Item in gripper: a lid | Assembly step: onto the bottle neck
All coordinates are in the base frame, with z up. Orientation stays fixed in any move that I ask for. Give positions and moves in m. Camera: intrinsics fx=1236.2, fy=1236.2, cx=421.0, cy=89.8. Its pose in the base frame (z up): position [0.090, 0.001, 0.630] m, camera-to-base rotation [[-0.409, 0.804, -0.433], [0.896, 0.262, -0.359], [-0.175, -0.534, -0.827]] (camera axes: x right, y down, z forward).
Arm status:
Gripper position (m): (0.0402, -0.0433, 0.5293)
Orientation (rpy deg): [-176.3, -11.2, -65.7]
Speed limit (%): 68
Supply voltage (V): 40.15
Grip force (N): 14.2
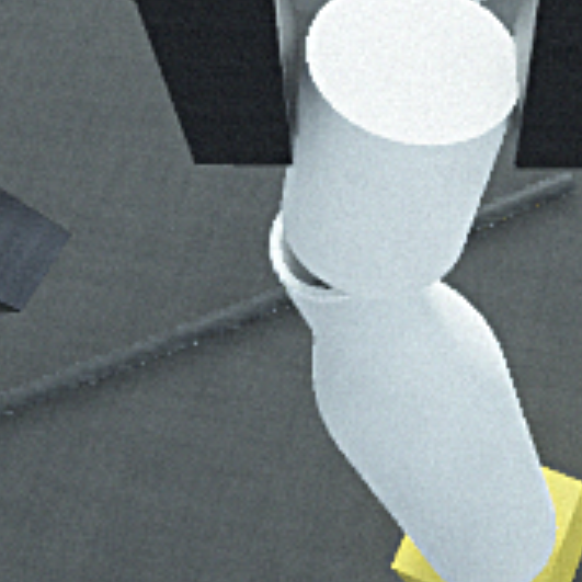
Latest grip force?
14.2 N
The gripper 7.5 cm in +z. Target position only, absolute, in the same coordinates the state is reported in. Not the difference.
(0.0402, -0.0433, 0.6043)
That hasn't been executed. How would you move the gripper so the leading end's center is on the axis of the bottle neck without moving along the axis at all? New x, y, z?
(0.0425, -0.0482, 0.5293)
